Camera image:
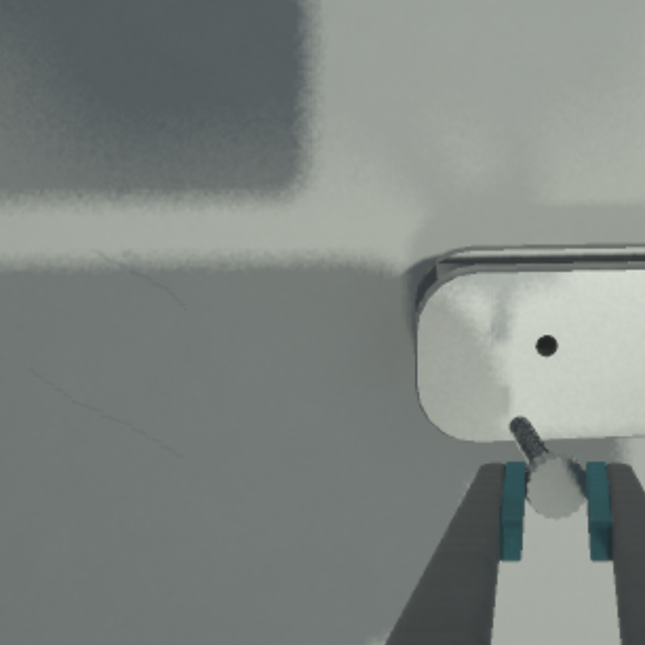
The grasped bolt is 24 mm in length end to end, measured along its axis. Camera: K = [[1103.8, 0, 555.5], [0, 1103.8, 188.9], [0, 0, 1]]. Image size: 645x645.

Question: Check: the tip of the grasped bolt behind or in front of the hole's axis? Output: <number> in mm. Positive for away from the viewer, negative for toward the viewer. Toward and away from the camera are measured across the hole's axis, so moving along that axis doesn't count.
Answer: 3
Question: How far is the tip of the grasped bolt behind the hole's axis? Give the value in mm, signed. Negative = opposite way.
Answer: 3
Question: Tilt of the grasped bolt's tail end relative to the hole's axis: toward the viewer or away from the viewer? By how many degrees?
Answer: Toward, 1.7°
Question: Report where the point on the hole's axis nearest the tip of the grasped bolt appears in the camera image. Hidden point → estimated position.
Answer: (563,386)
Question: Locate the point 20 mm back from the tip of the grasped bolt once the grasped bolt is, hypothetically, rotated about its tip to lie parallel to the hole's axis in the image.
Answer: (534,486)
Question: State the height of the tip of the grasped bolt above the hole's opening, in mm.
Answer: 20 mm
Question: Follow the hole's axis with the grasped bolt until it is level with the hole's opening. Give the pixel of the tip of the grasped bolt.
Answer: (508,381)
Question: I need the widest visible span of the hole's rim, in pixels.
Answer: 23 px
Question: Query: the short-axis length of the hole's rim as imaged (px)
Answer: 22 px
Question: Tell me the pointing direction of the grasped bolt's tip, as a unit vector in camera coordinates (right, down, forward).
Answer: [-0.21, -0.08, 0.97]
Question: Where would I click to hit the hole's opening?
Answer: (546,346)
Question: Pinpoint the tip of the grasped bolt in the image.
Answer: (519,426)
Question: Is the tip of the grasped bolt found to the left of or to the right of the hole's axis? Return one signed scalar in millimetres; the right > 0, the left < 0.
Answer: -7
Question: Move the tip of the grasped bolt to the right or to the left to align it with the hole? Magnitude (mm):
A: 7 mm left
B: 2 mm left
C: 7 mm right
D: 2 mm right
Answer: C
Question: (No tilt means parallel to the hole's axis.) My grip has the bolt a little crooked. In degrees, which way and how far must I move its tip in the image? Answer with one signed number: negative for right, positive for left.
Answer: -6.0°
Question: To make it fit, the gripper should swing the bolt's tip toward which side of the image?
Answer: Right
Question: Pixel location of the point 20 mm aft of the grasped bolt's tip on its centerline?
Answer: (550,476)
